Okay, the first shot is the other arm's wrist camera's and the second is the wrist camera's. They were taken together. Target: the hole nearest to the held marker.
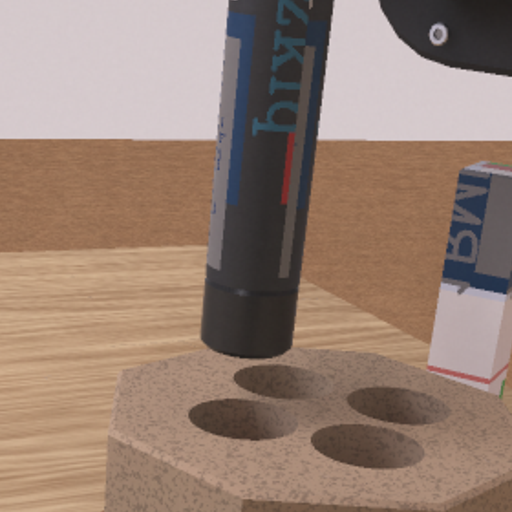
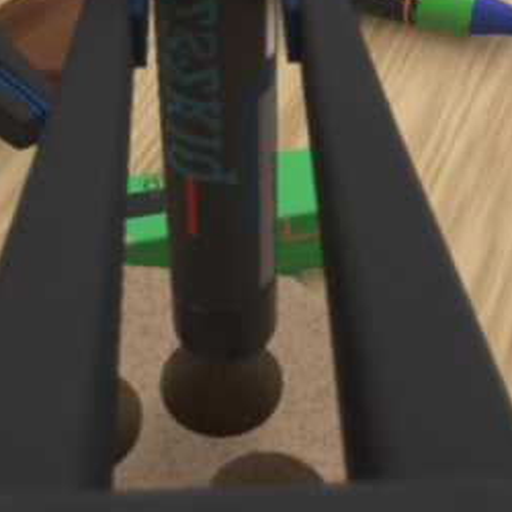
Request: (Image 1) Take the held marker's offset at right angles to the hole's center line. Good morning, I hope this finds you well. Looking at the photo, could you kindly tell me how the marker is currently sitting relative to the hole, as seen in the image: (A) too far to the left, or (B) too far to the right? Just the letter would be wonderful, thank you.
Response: A
